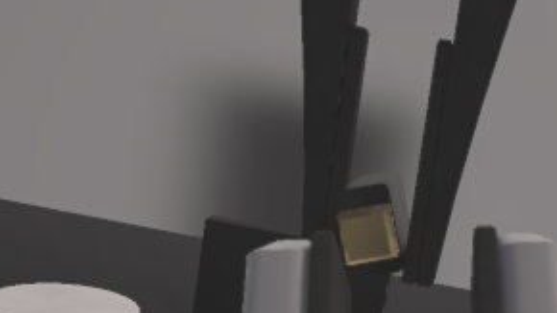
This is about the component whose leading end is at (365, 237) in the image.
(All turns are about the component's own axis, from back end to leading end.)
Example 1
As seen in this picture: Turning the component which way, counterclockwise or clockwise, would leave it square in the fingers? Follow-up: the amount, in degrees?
clockwise, 19°
